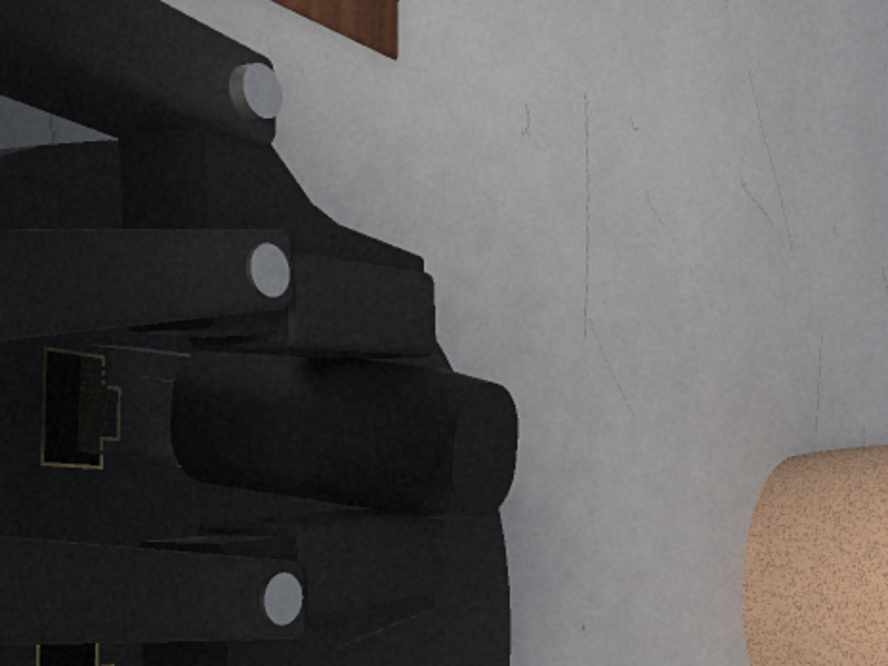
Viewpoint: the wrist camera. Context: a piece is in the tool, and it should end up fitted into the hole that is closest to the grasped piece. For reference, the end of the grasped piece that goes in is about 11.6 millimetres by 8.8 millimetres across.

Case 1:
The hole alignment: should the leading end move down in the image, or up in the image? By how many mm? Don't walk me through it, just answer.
down, 1.2 mm
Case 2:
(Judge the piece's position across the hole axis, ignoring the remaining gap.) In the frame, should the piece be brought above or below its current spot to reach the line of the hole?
Below
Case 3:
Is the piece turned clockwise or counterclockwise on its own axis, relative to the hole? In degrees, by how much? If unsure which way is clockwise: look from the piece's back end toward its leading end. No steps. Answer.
counterclockwise, 5°
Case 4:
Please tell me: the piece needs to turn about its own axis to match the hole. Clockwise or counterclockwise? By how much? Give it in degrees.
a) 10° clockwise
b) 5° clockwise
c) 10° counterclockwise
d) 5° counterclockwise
b
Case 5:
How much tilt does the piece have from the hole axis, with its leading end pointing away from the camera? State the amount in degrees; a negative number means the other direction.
-1
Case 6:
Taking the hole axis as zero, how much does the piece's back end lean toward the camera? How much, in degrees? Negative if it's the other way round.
-1
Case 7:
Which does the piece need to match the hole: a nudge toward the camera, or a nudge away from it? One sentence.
It needs a nudge toward the camera.
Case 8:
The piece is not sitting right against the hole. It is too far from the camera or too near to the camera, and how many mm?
Too far from the camera, by 1.3 mm.
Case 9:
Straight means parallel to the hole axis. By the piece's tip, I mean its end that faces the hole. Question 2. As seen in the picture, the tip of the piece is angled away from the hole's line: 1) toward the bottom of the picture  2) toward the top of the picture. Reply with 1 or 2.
2
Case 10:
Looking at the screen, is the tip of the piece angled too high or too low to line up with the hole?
Too high
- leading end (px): (103,397)
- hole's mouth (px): (73,409)
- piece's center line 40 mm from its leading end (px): (411,440)
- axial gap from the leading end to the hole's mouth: 2.9 mm
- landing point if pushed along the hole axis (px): (83,398)
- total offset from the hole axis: 1.8 mm
